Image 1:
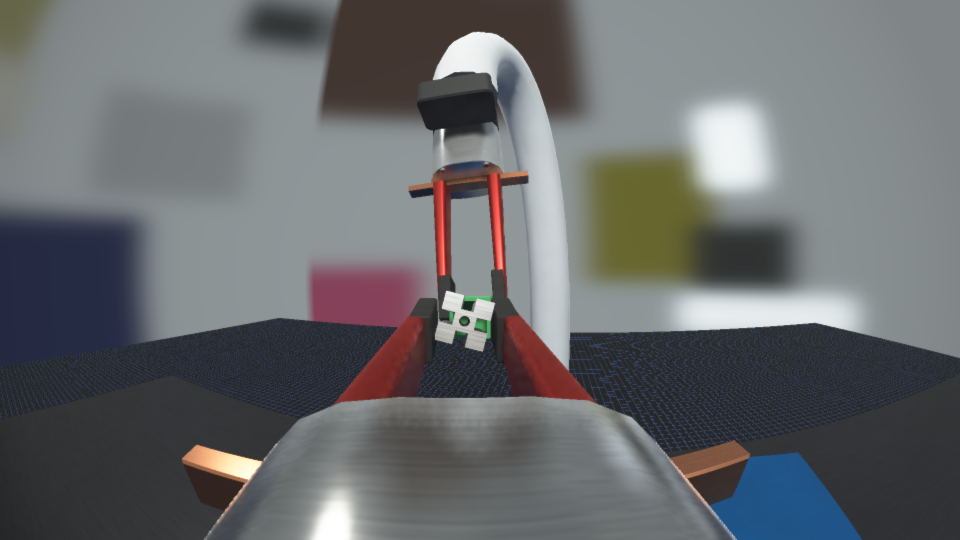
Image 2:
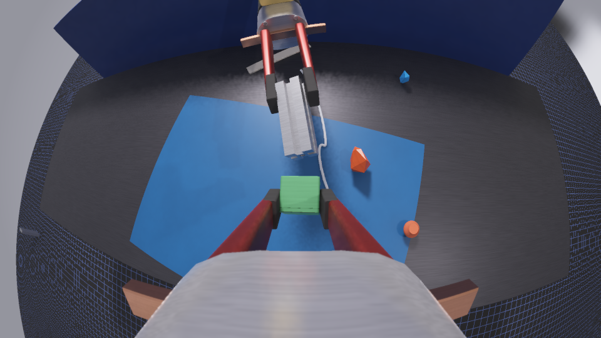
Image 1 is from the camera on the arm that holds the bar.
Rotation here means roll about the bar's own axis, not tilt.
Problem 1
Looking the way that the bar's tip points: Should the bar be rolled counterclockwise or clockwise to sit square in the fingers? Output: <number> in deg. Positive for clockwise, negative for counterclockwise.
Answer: -14

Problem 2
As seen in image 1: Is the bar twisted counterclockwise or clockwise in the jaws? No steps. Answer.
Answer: clockwise

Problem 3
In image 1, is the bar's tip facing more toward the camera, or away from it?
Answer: away
